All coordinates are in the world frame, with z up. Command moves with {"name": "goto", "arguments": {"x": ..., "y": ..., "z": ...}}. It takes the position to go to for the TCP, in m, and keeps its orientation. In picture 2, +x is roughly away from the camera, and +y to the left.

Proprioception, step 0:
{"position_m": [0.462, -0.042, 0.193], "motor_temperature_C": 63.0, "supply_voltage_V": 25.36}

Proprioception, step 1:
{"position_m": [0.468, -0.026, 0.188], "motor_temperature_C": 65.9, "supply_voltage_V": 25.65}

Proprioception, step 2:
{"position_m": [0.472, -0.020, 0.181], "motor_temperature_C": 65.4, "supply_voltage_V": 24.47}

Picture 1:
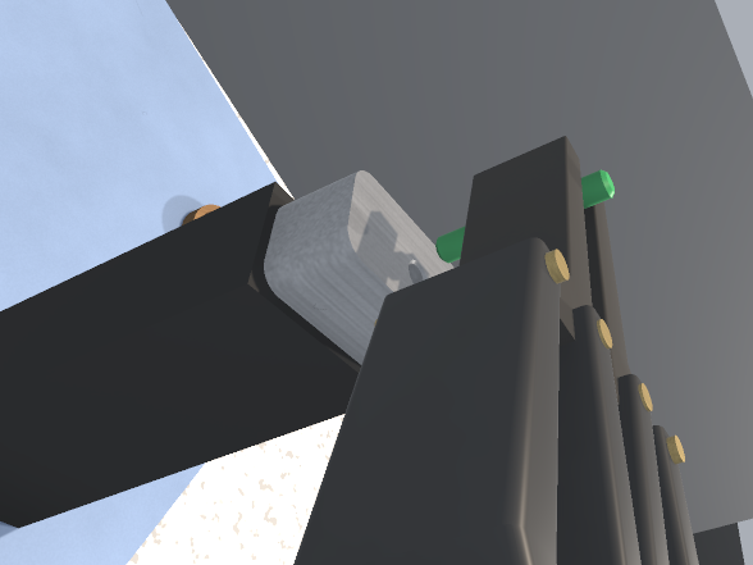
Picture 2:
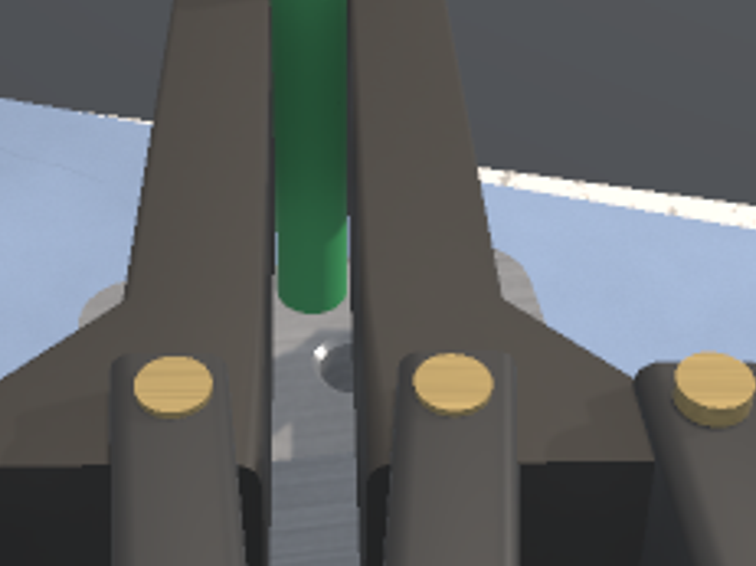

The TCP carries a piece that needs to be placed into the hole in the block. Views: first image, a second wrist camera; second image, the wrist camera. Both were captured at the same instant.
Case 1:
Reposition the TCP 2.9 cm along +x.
{"name": "goto", "arguments": {"x": 0.501, "y": -0.020, "z": 0.181}}
